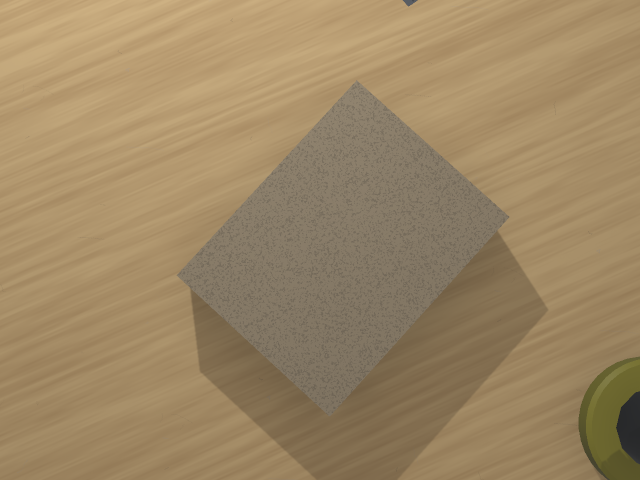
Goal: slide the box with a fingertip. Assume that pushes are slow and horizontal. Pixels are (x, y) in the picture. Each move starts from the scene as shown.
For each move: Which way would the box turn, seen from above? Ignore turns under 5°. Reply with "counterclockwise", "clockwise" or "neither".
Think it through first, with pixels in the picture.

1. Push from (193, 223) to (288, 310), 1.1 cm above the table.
Center of mass: (342, 248)
Looking along the push, its line passes 5.3 cm right of the center of mass.
Pushing on the right turns it counterclockwise.
Answer: counterclockwise

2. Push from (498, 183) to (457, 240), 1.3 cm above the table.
Center of mass: (342, 248)
Looking along the push, its line passes 5.8 cm left of the center of mass.
Pushing on the left turns it clockwise.
Answer: clockwise

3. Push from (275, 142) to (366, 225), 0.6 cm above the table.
Center of mass: (342, 248)
Looking along the push, its line passes 2.4 cm left of the center of mass.
Pushing on the left turns it clockwise.
Answer: clockwise

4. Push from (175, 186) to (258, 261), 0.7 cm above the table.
Center of mass: (342, 248)
Looking along the push, its line passes 4.3 cm right of the center of mass.
Pushing on the right turns it counterclockwise.
Answer: counterclockwise

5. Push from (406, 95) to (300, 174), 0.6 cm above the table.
Center of mass: (342, 248)
Looking along the push, its line passes 5.8 cm right of the center of mass.
Pushing on the right turns it counterclockwise.
Answer: counterclockwise

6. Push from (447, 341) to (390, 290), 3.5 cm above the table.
Center of mass: (342, 248)
The line of the push goes through the center of mass.
That leaves almost no lever to turn it.
Answer: neither

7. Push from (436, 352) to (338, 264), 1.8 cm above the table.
Center of mass: (342, 248)
Looking along the push, its line passes 0.9 cm left of the center of mass.
Pushing on the left turns it clockwise.
Answer: clockwise

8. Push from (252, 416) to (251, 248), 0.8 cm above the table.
Center of mass: (342, 248)
Looking along the push, its line passes 6.1 cm left of the center of mass.
Pushing on the left turns it clockwise.
Answer: clockwise
